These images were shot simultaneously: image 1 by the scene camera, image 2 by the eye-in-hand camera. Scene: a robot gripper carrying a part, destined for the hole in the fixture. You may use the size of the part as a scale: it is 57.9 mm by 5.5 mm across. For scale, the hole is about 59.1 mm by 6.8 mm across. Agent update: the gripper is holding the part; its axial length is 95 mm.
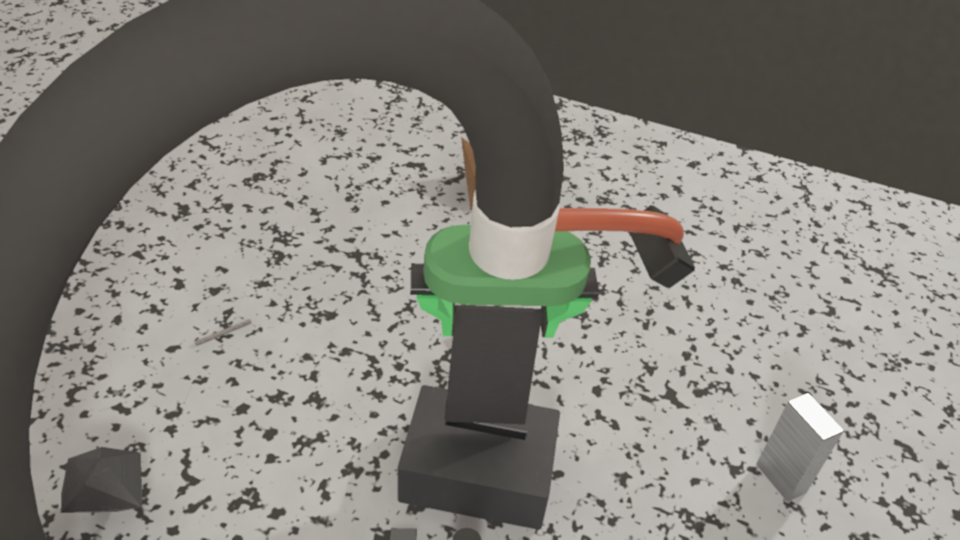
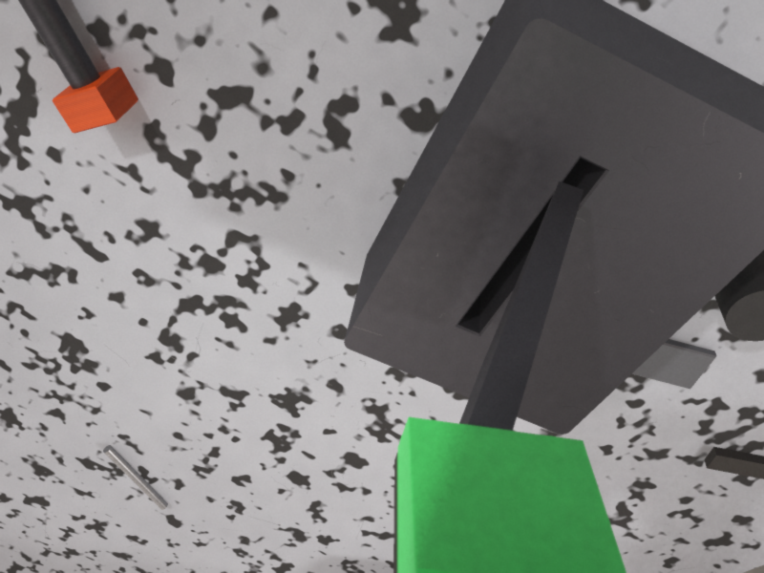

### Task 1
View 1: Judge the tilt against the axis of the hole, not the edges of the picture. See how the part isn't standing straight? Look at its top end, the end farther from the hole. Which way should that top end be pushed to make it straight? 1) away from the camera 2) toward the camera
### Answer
2

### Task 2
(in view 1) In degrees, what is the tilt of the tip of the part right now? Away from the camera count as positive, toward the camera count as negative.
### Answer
-14°

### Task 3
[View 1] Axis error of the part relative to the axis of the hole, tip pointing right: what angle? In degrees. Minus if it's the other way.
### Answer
0

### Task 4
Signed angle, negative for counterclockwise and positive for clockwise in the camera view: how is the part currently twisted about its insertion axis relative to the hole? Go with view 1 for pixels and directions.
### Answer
-13°

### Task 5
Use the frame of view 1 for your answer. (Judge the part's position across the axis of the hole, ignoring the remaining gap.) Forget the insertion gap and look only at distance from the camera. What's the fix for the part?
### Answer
Move it away from the camera.

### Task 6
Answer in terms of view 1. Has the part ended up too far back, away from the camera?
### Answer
No
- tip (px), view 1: (484, 420)
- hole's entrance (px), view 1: (485, 428)
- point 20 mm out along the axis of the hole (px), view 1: (487, 411)
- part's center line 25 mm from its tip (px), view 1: (488, 392)
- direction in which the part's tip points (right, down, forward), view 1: [-0.10, 0.87, 0.48]
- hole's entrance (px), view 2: (524, 256)
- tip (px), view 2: (527, 287)
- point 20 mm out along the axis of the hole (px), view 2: (526, 308)
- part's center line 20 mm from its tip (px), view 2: (509, 335)
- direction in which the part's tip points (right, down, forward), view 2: [0.35, -0.52, 0.78]
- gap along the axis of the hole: 10 mm
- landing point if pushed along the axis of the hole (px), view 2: (525, 261)
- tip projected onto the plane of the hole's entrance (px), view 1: (483, 429)

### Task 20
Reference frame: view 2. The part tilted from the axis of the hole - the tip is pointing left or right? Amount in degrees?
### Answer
12° right

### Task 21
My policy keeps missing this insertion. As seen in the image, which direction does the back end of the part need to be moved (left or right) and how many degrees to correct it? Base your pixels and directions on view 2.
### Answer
Right, 12 degrees

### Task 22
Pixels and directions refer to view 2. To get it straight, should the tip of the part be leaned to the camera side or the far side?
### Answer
Lean it 7° to the camera side.

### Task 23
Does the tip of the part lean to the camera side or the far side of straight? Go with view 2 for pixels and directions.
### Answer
It leans to the far side, by 7°.

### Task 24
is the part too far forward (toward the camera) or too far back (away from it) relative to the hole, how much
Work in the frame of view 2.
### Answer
too far back, 2 mm

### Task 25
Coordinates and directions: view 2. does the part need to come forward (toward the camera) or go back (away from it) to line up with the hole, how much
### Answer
forward, 2 mm
